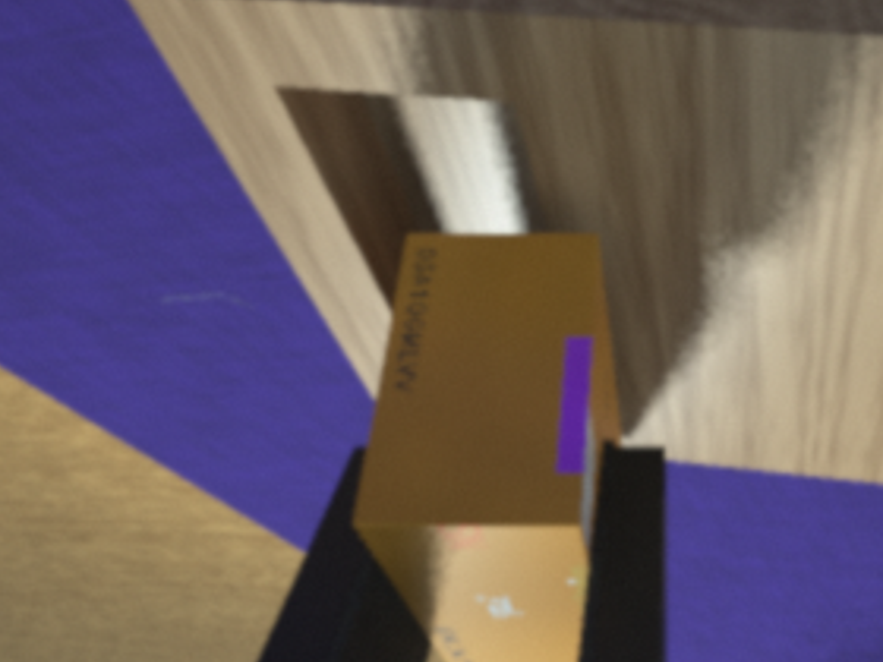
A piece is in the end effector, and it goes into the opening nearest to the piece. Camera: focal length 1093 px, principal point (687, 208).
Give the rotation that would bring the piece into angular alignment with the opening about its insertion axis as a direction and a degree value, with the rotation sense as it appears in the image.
anticlockwise 3 deg
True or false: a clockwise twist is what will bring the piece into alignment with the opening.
False
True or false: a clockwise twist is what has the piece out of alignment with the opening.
True
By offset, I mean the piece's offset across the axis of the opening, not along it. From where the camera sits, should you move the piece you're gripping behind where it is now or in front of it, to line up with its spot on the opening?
In front
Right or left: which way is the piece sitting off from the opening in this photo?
right
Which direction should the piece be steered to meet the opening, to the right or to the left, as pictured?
It should be steered to the left.
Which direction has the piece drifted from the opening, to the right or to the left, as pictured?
It has drifted to the right.
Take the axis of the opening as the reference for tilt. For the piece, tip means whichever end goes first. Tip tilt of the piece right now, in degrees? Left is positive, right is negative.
+7°
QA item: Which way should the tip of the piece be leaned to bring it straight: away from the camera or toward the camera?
The tip should be leaned 3° toward the camera.
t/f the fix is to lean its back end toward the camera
false
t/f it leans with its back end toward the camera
true
